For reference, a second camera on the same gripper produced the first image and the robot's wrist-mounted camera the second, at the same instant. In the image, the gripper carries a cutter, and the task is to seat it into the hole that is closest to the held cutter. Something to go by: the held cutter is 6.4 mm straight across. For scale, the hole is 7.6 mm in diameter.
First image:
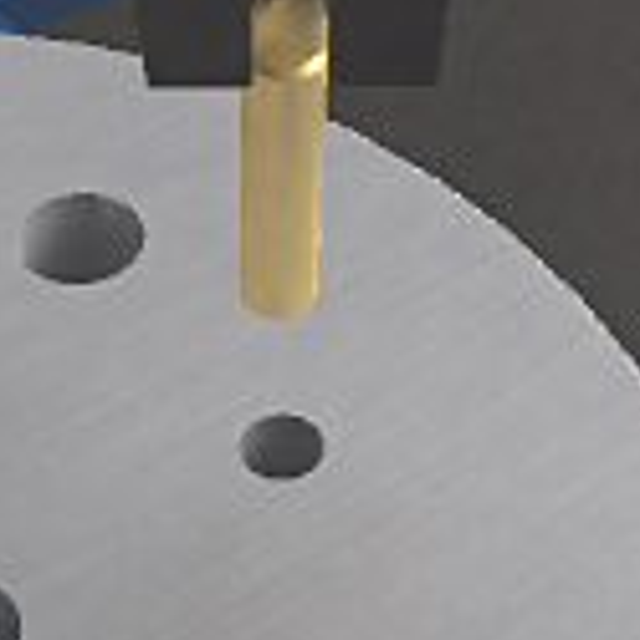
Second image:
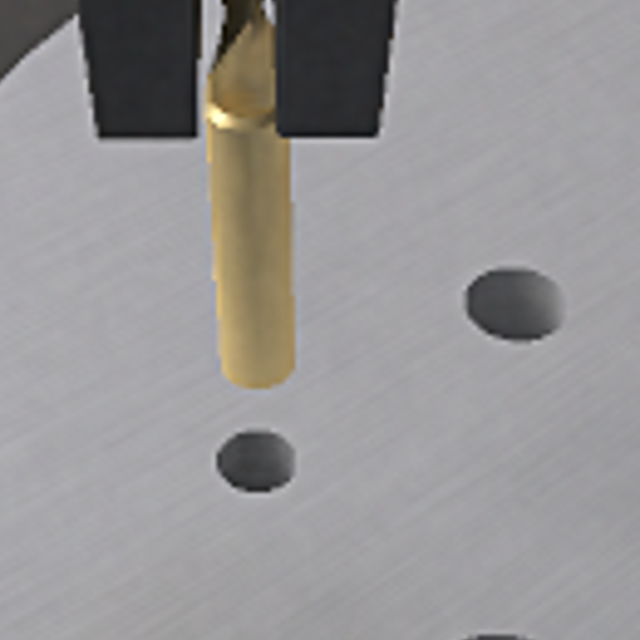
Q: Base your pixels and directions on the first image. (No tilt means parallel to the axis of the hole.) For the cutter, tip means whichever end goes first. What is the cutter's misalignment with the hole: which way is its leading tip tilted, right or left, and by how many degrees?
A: Left, 1.7 degrees
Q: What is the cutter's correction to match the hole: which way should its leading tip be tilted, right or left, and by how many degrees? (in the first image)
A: Right, 1.7 degrees
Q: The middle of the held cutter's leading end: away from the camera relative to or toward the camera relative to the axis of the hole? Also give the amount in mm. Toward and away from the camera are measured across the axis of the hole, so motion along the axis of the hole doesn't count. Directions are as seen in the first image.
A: Away, 3 mm
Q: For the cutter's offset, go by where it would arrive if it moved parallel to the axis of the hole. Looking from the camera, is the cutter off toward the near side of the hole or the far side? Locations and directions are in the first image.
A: Far side
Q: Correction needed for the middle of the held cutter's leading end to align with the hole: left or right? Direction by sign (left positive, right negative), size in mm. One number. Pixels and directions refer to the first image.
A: 0
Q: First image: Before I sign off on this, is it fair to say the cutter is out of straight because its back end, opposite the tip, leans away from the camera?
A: No
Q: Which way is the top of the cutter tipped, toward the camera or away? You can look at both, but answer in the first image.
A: toward
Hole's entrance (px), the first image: (281, 447)
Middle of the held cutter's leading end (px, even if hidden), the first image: (277, 295)
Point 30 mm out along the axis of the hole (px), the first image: (276, 205)
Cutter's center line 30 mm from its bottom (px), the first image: (284, 27)
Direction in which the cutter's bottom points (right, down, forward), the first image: [-0.04, 0.78, 0.63]
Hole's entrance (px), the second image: (257, 461)
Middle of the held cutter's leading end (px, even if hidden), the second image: (258, 368)
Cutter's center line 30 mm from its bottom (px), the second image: (245, 80)
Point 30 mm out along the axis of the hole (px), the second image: (256, 226)
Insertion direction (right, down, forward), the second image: [-0.01, 0.81, 0.58]
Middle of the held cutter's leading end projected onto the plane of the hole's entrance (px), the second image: (258, 487)
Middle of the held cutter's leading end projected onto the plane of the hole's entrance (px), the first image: (280, 419)
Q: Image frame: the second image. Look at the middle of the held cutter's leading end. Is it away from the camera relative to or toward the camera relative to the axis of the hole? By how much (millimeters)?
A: Toward, 3 mm
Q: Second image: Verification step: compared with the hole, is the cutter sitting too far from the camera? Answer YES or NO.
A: NO
